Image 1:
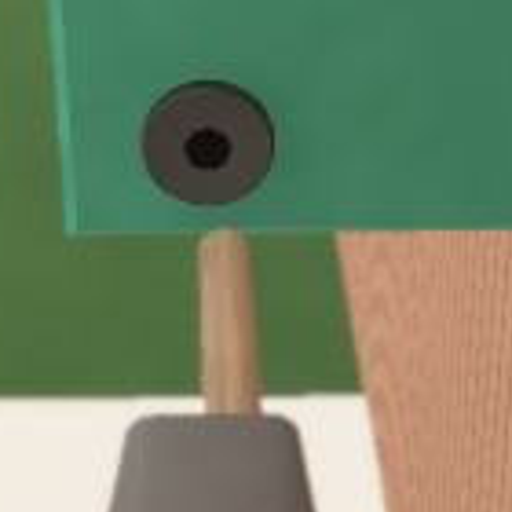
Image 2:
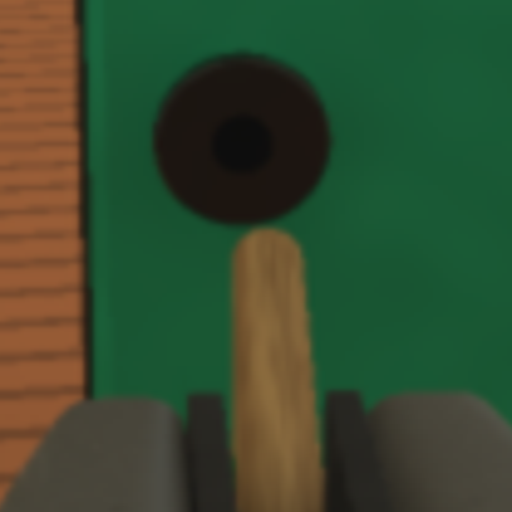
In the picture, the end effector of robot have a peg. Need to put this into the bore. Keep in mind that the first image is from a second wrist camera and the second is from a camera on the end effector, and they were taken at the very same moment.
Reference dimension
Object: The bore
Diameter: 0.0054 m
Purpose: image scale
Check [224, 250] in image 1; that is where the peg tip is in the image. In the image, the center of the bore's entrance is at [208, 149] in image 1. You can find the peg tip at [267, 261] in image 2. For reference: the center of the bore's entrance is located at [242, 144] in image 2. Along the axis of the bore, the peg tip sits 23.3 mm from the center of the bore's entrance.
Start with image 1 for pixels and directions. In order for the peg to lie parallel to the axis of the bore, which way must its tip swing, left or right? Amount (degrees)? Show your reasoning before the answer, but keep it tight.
Tip at [224, 250]
20 mm back along its center line: [231, 371]
If it were straight, that would be at [225, 362]
The difference has a component of 5.8 px right
At about 11.06 px/mm, that's 5.8 / 11.06 = 0.5 mm
Its back end leans asin(0.5 / 20) = 1° that way, so its tip points left
Final answer: Right, 1 degree
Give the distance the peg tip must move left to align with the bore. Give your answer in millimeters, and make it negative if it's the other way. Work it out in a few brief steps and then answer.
Tip at [224, 250], bore at [208, 149]
Gap along the axis ≈ 23.3 mm
Pushed straight in, it lands at [223, 146]
Its miss has a component of 15.1 px right
Scale that way ≈ 8.79 px/mm
Offset = 15.1 / 8.79 = 1.7 mm
Final answer: 1.7
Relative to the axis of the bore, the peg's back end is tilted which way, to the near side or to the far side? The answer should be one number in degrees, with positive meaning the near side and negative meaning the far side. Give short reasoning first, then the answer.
If it were straight, the peg would be seen about 30° from end-on
It's seen about 33° from end-on
Its back end leans 33 - 30 = 3° to the far side, so its tip points to the near side
Final answer: -3
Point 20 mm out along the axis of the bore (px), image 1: [207, 237]
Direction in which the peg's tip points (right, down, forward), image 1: [-0.03, -0.58, 0.82]
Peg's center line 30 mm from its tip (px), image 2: [277, 449]
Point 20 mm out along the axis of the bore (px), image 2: [258, 224]
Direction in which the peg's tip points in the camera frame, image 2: [0.04, -0.23, 0.97]
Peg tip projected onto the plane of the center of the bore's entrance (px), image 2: [247, 163]
